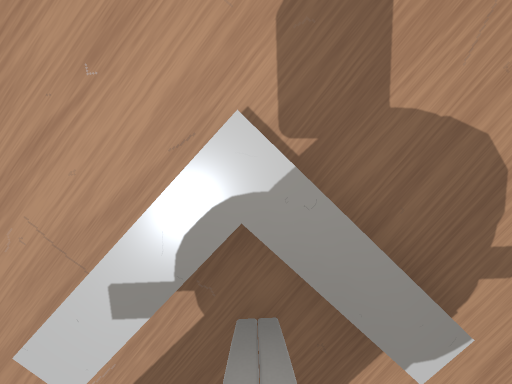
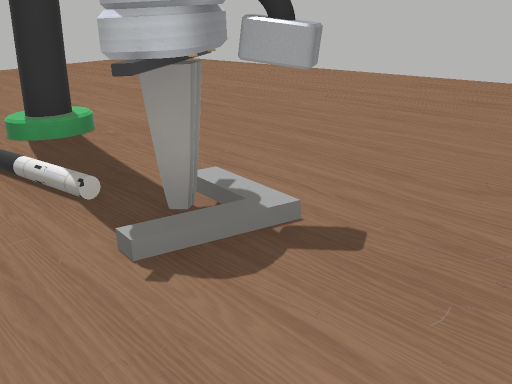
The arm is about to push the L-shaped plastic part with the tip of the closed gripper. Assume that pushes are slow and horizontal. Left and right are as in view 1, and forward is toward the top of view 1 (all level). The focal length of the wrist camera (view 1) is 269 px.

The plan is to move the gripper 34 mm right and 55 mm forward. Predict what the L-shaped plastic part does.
It slides, and turns counterclockwise by about 30° (seen from above).
